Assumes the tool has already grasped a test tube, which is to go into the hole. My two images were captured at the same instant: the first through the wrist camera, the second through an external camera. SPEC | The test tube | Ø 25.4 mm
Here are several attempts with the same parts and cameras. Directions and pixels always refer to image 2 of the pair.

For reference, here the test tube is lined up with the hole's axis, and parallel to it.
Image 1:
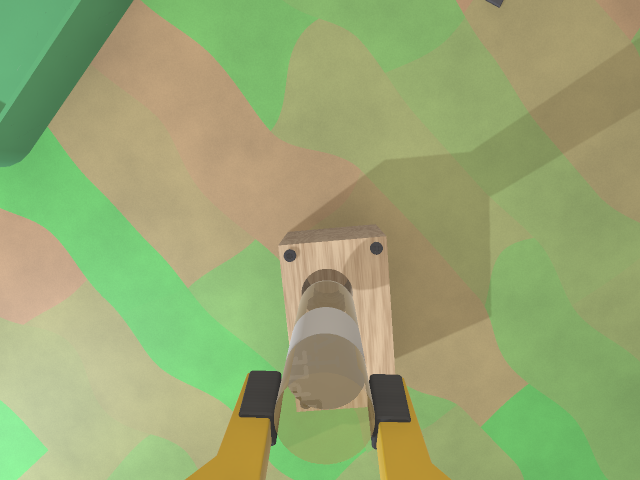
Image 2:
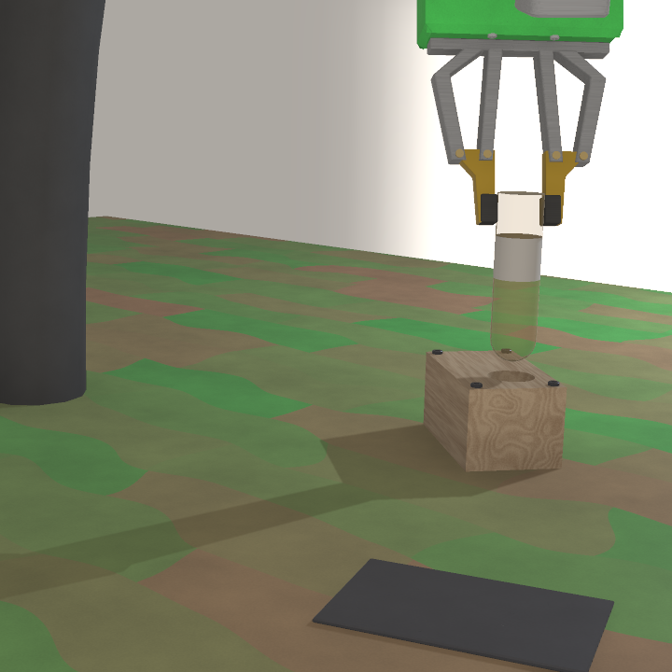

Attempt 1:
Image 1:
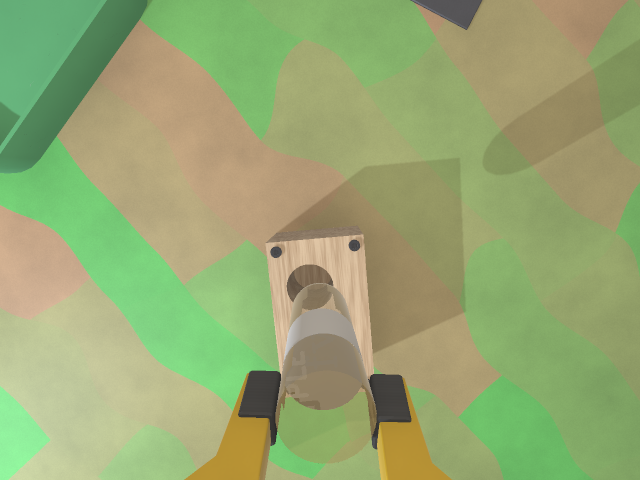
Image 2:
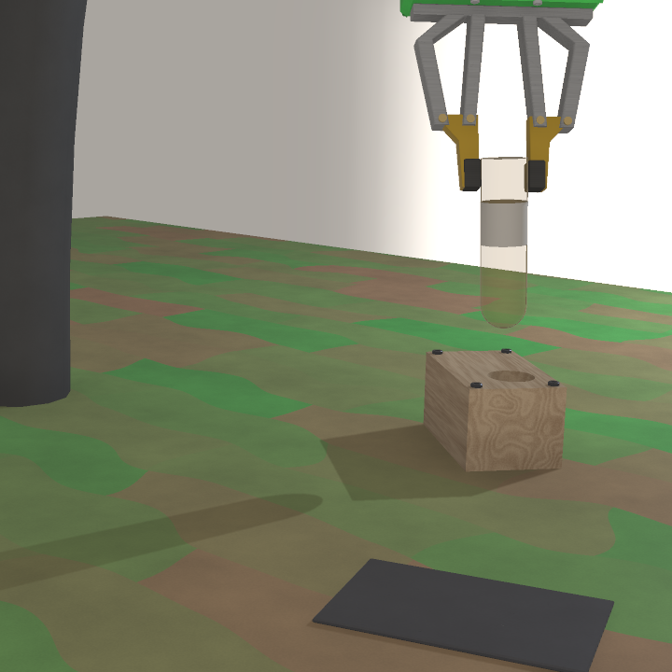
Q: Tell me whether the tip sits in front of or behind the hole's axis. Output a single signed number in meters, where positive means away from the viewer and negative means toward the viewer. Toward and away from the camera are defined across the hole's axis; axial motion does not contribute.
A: -0.0013
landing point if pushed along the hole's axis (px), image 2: (500, 376)

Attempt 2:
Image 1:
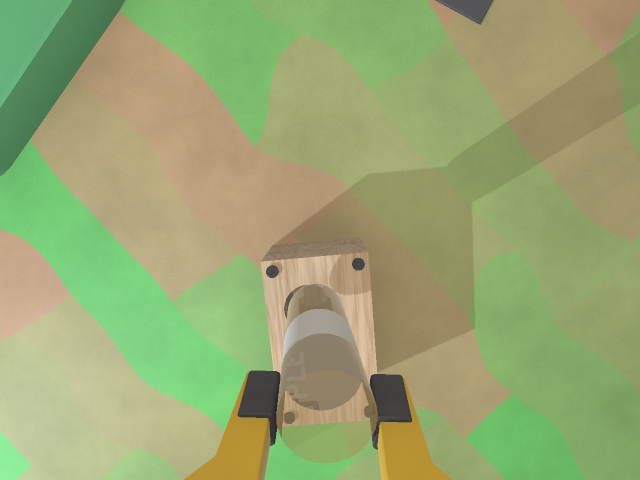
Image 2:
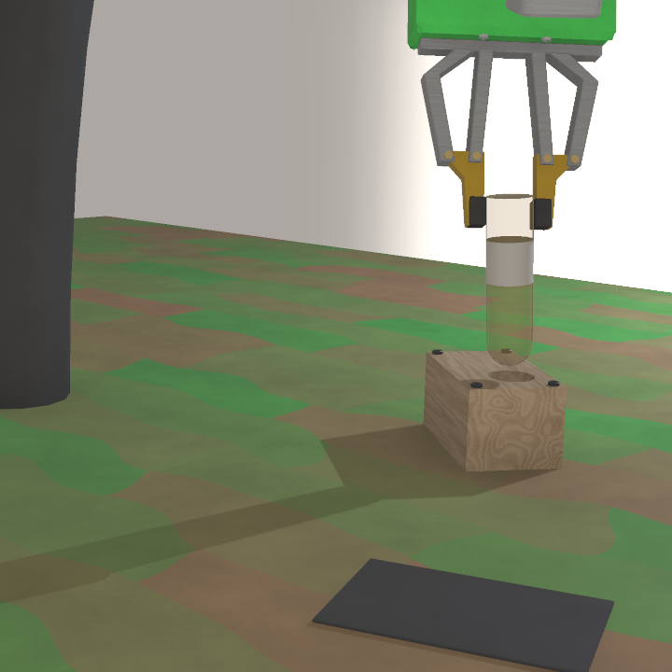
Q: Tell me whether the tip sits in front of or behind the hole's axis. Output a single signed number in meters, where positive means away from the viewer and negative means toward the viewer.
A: -0.0064
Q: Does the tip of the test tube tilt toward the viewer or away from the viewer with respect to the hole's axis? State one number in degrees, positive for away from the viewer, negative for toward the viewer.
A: 2
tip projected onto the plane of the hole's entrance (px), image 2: (508, 378)

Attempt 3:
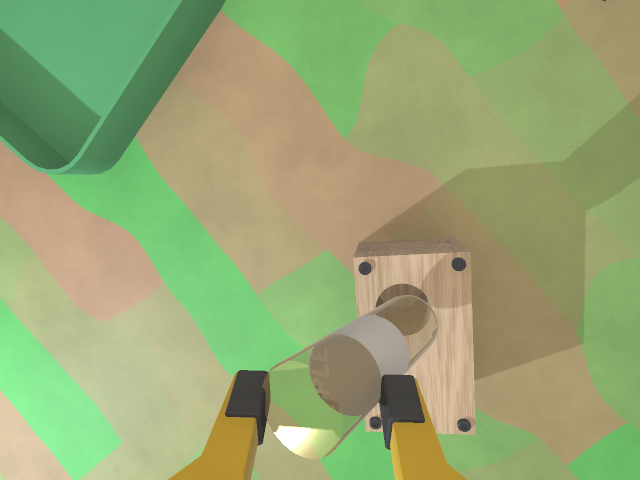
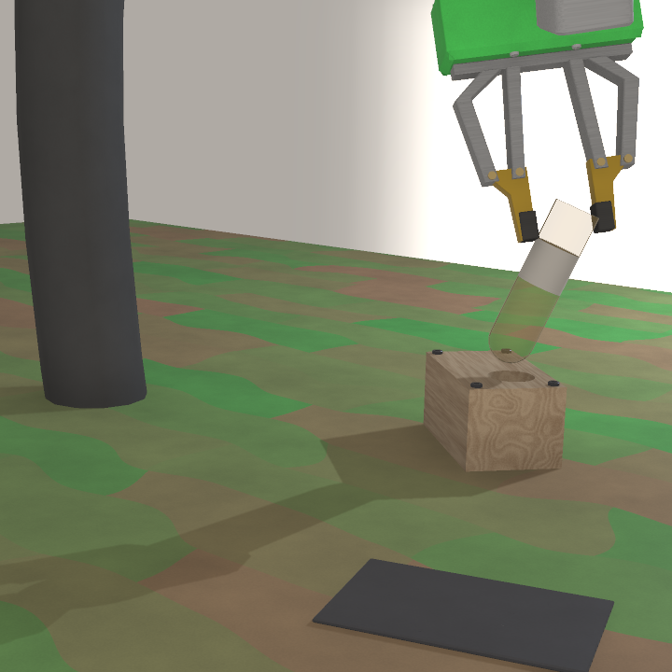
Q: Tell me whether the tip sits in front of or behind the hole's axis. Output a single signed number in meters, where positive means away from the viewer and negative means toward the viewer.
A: -0.0015
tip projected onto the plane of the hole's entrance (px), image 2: (500, 376)

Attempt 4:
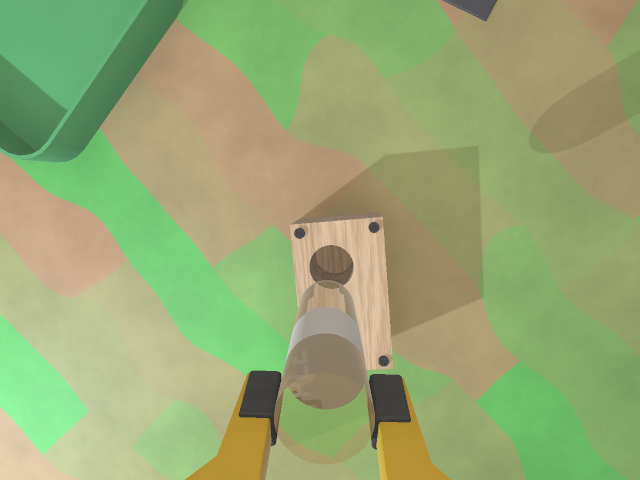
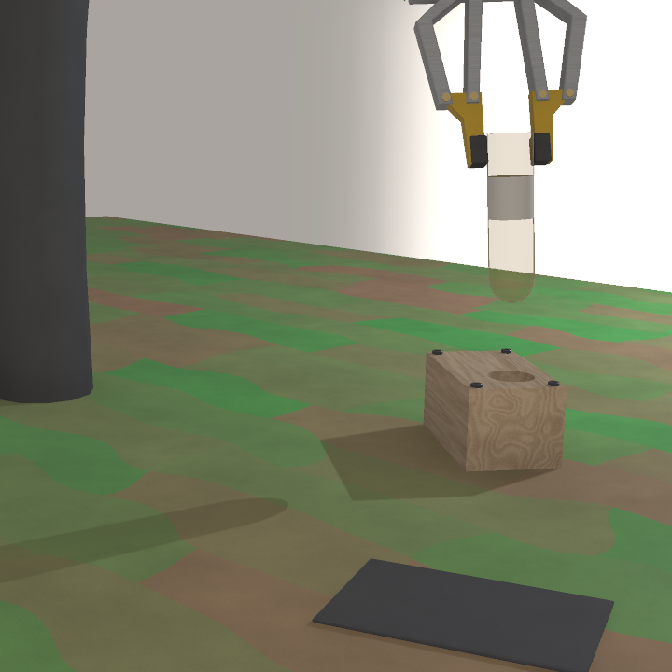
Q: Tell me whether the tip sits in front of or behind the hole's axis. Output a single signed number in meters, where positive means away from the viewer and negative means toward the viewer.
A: 0.0073
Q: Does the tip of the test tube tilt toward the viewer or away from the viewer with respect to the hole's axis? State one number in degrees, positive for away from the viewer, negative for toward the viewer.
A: -1
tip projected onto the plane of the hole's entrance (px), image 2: (507, 373)
